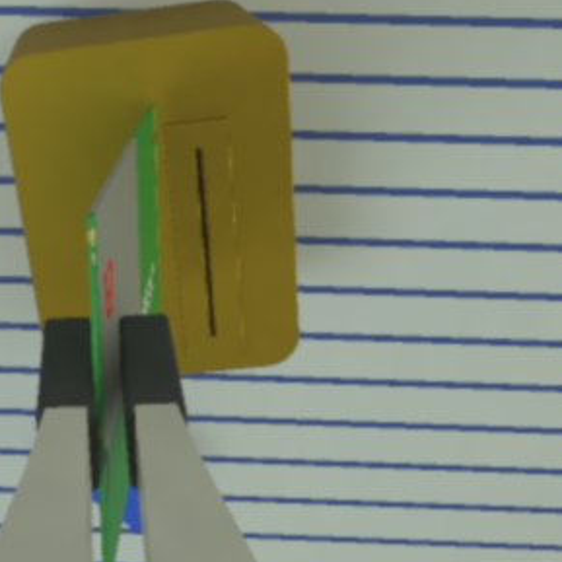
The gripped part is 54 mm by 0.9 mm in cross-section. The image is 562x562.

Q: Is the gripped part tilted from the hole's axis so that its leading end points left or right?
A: Right
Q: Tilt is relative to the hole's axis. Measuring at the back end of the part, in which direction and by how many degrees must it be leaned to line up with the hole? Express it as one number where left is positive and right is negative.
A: -8°
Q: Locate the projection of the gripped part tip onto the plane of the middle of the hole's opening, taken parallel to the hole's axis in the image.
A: (154, 200)
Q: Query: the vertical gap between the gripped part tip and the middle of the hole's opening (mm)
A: 5.9
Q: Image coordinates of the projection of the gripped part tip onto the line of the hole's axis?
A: (210, 259)
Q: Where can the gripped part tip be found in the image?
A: (156, 210)
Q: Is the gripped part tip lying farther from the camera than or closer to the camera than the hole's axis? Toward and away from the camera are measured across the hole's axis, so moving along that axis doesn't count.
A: Closer
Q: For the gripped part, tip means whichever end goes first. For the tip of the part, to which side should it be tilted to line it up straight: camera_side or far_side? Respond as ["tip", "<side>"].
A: ["tip", "camera_side"]
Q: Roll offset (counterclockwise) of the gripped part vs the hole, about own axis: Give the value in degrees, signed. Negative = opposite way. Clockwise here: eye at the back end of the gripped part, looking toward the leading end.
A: -4
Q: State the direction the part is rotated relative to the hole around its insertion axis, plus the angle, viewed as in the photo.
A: clockwise, 4°
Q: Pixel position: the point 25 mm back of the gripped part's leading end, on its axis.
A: (146, 247)
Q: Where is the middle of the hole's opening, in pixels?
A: (206, 248)
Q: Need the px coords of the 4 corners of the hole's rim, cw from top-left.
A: (195, 154), (201, 153), (216, 334), (211, 334)
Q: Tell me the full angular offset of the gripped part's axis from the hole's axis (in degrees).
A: 13
